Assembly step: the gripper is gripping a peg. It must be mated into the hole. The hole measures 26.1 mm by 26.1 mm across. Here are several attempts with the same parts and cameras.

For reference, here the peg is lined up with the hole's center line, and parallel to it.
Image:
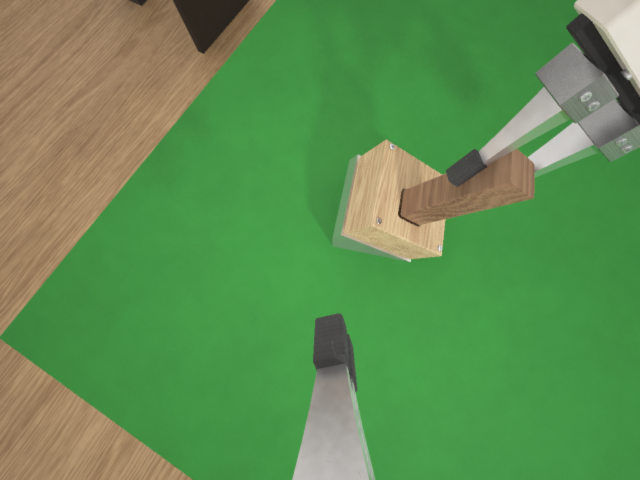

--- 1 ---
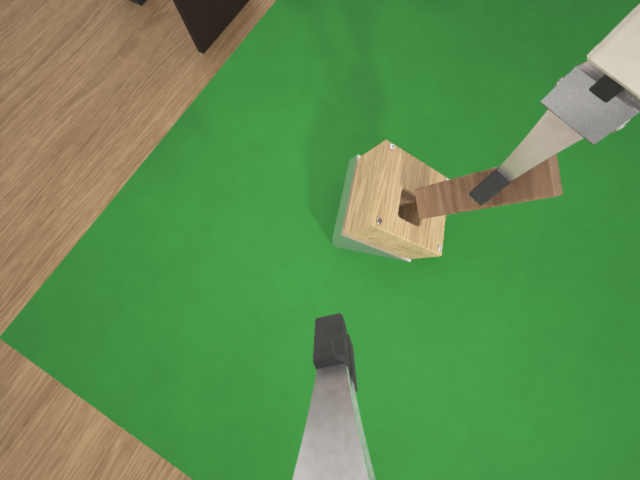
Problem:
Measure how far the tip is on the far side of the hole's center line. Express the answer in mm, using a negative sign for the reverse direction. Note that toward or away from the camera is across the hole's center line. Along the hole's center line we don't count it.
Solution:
3.9
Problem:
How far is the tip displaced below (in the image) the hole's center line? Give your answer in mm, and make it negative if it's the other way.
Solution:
-0.7
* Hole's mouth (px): [411, 207]
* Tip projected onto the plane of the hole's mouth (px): [414, 206]
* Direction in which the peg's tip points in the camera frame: [-0.64, 0.08, 0.76]

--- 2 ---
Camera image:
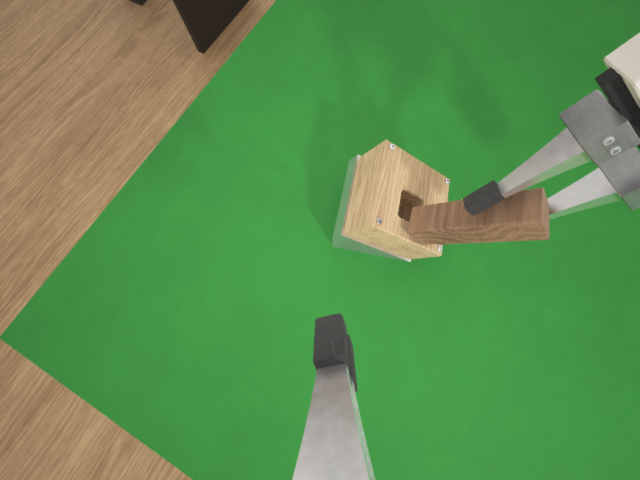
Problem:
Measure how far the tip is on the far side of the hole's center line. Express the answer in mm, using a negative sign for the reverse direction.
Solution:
-4.4
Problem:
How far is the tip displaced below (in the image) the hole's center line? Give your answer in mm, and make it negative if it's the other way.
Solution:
16.5
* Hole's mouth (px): [411, 207]
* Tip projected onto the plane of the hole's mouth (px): [413, 227]
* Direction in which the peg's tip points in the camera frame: [-0.69, 0.05, 0.72]

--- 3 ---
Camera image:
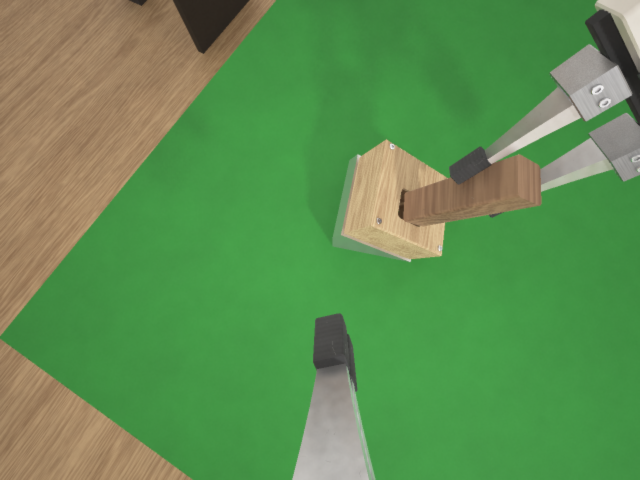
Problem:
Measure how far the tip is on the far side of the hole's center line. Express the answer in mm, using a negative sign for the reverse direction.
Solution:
-2.9
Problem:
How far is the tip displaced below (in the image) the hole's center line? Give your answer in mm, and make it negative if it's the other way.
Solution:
2.3
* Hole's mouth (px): [411, 207]
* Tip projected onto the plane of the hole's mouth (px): [410, 211]
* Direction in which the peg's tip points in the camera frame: [-0.49, 0.09, 0.87]

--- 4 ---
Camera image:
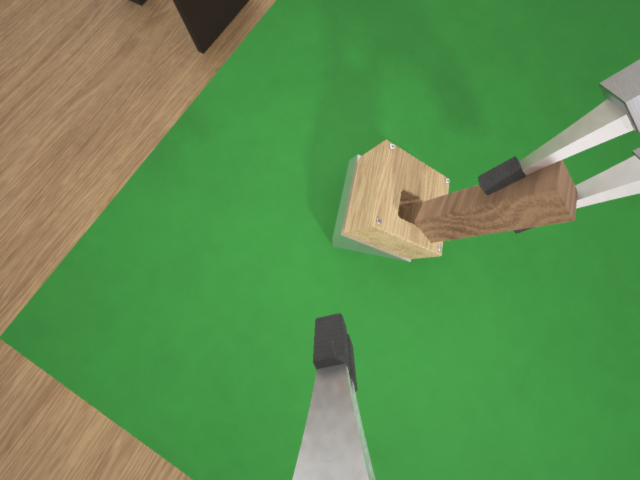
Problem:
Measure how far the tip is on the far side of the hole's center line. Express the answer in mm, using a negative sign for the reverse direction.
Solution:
-9.0
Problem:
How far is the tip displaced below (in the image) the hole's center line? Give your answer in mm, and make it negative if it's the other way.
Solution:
14.8
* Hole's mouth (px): [411, 207]
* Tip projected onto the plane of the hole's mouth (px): [409, 226]
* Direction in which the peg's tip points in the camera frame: [-0.57, 0.13, 0.81]

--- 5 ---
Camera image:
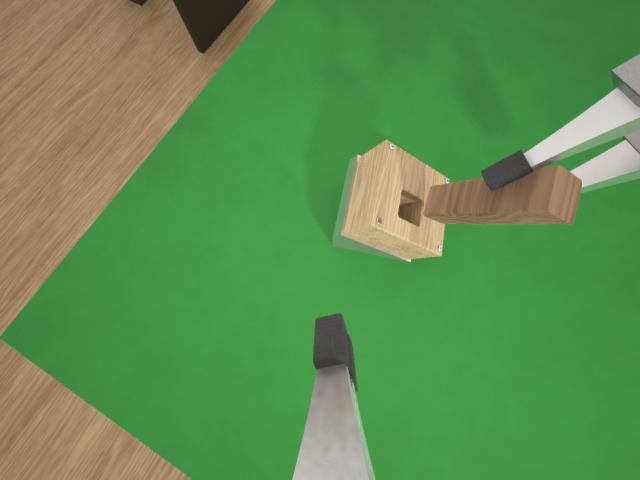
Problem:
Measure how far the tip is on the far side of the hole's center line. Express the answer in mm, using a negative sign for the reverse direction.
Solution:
4.8
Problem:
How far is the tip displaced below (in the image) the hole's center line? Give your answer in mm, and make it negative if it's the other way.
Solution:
4.4
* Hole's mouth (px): [411, 207]
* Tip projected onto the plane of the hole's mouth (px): [416, 211]
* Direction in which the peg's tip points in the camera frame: [-0.41, -0.07, 0.91]

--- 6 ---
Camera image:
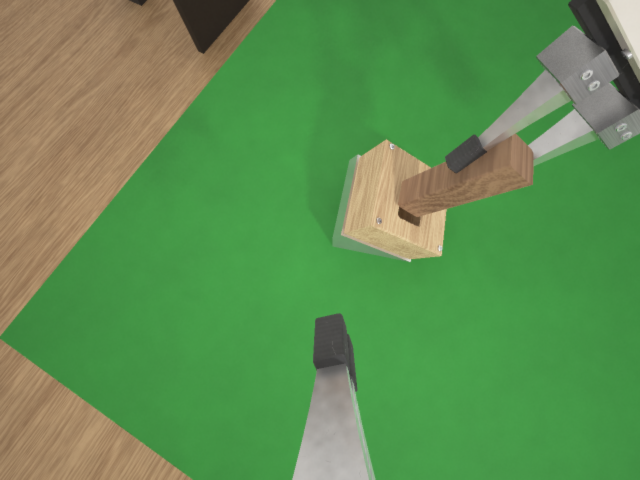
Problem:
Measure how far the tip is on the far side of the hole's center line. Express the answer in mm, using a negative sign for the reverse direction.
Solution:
-1.2
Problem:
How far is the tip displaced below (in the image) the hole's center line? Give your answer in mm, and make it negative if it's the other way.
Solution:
-7.5
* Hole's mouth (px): [411, 207]
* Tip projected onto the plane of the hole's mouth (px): [407, 199]
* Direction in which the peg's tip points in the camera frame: [-0.52, 0.14, 0.84]

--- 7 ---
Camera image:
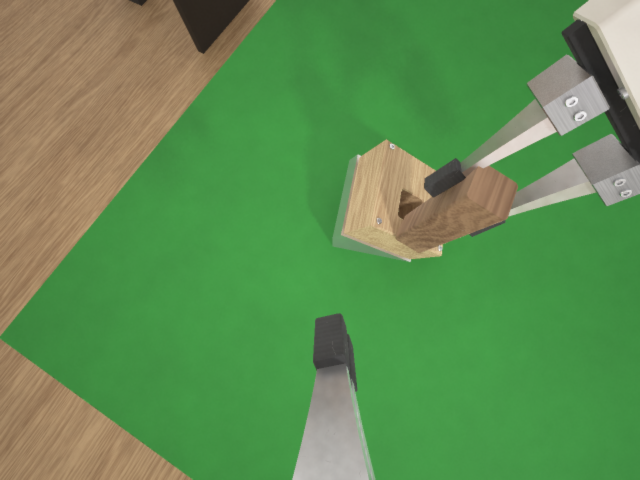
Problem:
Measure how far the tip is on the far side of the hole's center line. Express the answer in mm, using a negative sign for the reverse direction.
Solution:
-11.9
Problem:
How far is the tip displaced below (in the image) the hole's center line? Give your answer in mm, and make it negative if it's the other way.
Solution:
21.6
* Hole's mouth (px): [411, 207]
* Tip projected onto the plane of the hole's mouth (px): [408, 234]
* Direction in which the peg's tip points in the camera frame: [-0.20, 0.24, 0.95]
